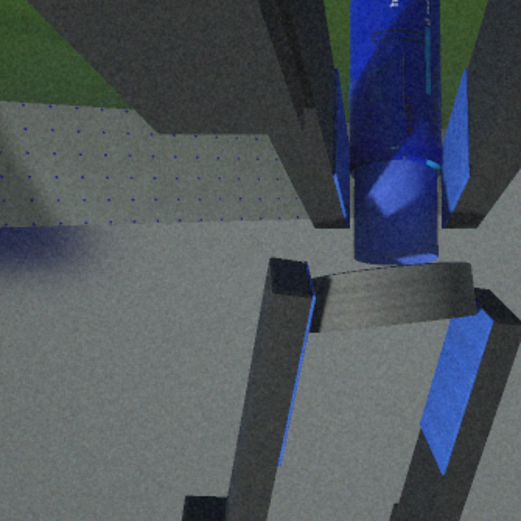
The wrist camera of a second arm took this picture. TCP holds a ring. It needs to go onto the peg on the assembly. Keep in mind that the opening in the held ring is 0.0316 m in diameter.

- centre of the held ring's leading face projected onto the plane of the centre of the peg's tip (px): (387, 252)
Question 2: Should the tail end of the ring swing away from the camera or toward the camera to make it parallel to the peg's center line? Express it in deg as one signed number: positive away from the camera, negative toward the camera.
-5
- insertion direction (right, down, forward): [0.00, -0.99, 0.15]
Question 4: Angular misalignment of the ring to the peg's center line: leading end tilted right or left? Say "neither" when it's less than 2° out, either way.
left
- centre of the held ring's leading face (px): (387, 273)
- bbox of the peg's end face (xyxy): [353, 250, 437, 265]
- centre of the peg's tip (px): (395, 258)
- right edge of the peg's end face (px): (438, 258)
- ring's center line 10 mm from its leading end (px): (391, 315)
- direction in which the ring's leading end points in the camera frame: [-0.11, -0.99, 0.07]
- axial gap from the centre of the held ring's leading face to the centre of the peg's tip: 5 mm
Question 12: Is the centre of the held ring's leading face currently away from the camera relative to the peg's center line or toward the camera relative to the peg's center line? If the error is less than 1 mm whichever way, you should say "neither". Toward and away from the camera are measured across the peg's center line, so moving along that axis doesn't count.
toward
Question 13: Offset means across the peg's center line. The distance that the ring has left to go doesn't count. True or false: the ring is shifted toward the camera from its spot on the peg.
True
